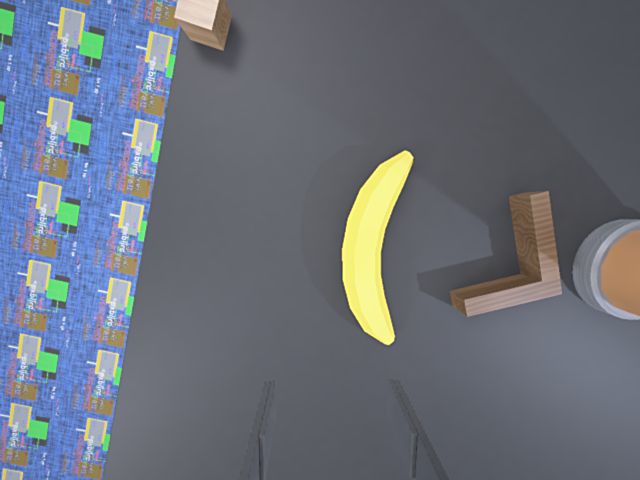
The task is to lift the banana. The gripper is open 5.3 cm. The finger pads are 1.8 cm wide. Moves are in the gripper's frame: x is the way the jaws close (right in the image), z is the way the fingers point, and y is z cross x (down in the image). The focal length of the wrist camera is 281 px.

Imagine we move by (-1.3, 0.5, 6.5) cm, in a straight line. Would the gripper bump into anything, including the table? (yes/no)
no
